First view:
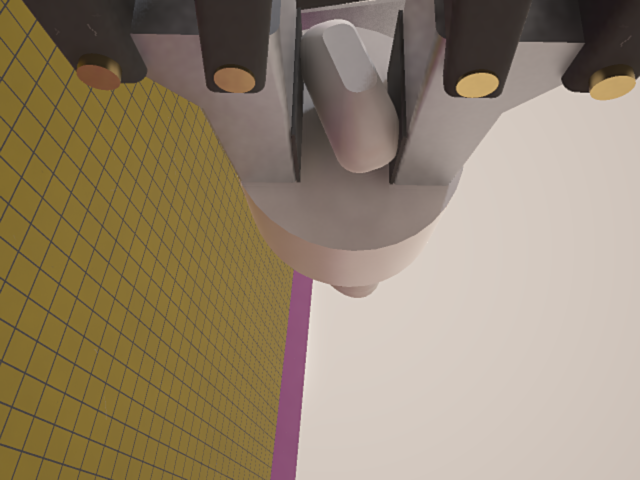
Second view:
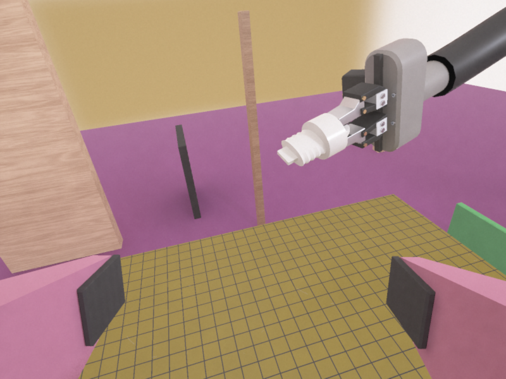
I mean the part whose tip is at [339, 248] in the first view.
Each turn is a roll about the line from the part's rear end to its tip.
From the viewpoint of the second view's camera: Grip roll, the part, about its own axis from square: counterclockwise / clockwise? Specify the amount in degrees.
22° clockwise
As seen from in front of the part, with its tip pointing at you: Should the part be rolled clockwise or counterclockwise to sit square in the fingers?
Counterclockwise
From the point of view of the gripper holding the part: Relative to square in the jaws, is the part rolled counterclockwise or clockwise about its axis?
Counterclockwise
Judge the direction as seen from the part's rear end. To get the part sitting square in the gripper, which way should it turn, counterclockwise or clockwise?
Clockwise
